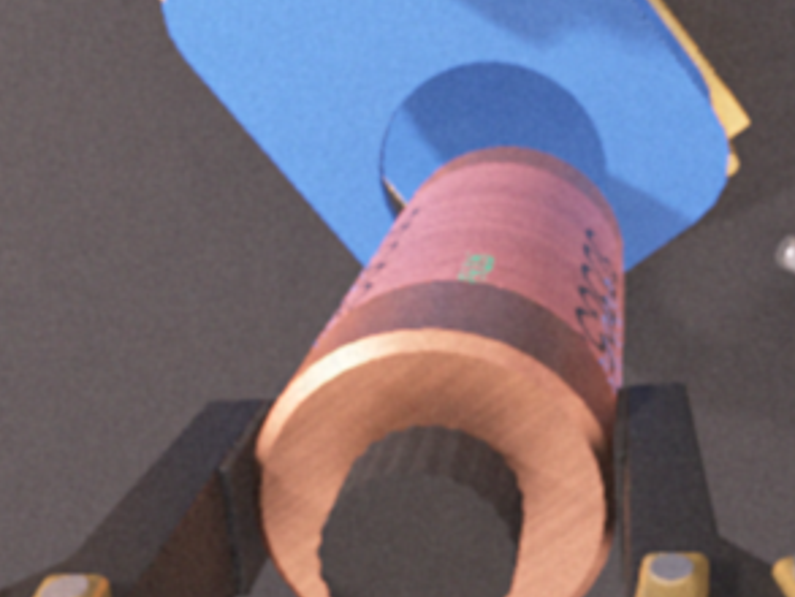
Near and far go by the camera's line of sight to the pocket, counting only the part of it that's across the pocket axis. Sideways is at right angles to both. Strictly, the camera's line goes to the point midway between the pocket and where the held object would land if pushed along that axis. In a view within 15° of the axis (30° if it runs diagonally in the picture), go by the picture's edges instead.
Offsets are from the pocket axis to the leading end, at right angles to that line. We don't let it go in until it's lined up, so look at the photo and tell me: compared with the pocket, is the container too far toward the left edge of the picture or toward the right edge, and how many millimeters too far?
Toward the right edge, 10.2 mm
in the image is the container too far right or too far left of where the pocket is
too far right
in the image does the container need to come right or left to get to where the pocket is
left
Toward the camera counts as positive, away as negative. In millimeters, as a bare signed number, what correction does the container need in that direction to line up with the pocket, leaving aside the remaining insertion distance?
12.8
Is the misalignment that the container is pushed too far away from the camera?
Yes
